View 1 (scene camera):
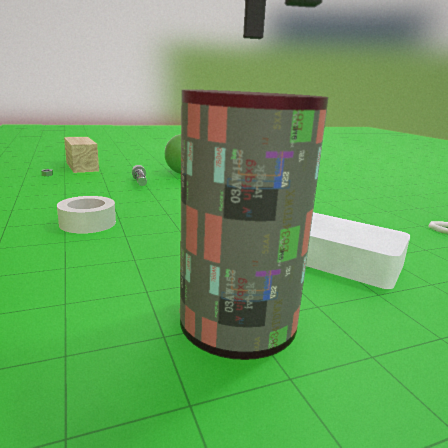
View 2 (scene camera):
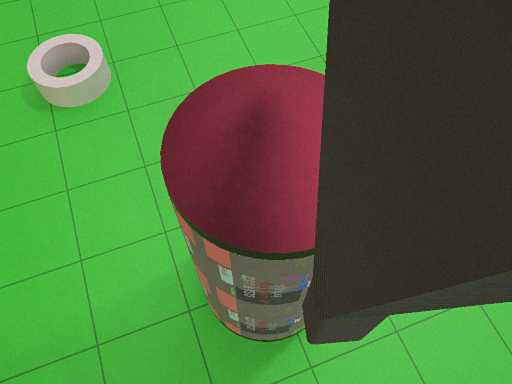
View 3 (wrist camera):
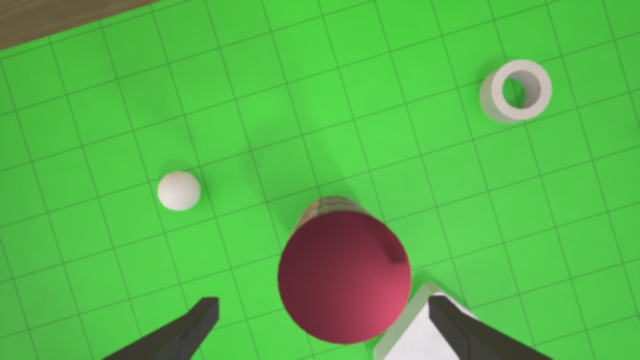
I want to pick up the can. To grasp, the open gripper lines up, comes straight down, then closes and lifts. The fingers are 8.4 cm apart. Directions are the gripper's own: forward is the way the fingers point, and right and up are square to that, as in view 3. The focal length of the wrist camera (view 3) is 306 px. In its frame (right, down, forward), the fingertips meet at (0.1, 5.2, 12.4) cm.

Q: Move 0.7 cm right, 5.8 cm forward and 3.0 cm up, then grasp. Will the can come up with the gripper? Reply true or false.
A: false

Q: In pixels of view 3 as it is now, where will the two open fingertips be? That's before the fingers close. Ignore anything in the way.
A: (263, 216) and (405, 215)

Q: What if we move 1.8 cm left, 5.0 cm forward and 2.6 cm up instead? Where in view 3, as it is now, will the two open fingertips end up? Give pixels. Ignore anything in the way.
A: (217, 224) and (365, 223)

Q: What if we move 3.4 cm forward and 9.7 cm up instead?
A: (239, 90) and (403, 88)

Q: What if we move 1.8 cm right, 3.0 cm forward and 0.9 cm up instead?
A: (274, 264) and (442, 262)
